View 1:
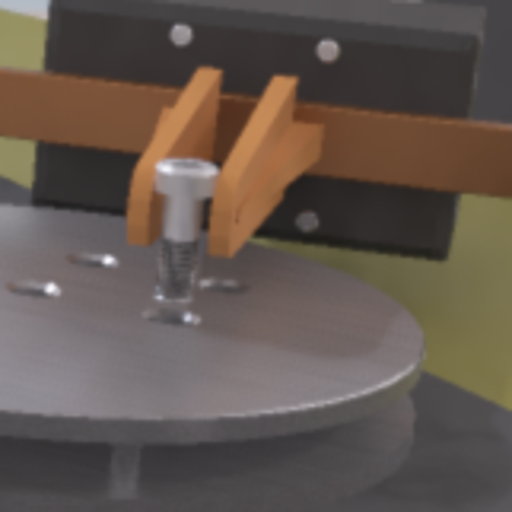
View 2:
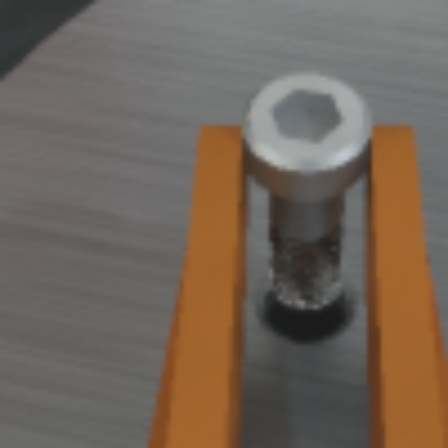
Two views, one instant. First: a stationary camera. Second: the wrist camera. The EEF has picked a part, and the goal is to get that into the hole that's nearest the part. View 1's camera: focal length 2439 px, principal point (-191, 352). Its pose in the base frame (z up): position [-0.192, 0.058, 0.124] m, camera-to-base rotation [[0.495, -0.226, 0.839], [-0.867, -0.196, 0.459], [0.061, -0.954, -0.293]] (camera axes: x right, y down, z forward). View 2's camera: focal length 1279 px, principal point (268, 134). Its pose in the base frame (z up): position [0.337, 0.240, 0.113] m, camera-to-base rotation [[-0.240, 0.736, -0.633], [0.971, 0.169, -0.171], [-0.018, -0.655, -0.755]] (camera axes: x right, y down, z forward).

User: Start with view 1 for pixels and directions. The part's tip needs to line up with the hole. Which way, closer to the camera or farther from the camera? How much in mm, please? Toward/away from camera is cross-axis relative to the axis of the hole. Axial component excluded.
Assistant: 0.0 mm
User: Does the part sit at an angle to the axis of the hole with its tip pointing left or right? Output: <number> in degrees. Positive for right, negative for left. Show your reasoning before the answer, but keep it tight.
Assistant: Tip at (173, 298)
20 mm back along its center line: (183, 201)
If it were straight, that would be at (183, 201)
The difference has a component of 0.0 px left
At about 5.08 px/mm, that's 0.0 / 5.08 = 0.0 mm
Its top leans asin(0.0 / 20) = 0° that way
So: 0
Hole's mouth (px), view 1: (171, 317)
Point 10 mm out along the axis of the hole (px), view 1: (176, 269)
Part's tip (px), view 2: (305, 281)
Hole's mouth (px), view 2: (305, 301)
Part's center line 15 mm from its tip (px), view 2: (306, 197)
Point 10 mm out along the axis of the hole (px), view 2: (305, 249)
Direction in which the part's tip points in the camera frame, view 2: [0.02, 0.66, 0.76]
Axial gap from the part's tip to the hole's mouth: 3.9 mm
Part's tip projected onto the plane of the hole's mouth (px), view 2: (305, 301)
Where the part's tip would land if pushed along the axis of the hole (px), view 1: (171, 317)
